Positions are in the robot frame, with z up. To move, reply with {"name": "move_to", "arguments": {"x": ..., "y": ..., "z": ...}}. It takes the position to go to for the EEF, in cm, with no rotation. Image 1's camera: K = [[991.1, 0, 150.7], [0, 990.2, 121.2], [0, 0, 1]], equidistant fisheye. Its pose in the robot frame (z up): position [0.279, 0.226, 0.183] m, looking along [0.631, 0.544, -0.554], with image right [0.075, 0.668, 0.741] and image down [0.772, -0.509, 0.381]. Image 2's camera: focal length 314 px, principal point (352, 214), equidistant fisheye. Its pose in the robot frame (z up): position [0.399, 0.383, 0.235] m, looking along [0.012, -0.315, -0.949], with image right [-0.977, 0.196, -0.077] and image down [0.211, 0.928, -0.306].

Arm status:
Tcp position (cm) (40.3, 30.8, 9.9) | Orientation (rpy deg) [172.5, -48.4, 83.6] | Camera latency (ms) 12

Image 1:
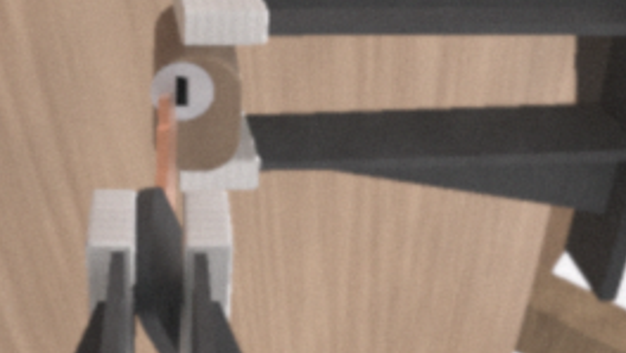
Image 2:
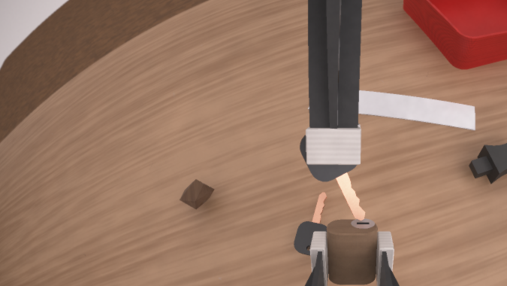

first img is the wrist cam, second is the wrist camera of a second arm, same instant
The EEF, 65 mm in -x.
{"name": "move_to", "arguments": {"x": 33.8, "y": 30.8, "z": 9.9}}
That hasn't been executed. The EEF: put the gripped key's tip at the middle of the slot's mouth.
{"name": "move_to", "arguments": {"x": 40.3, "y": 31.1, "z": 10.0}}
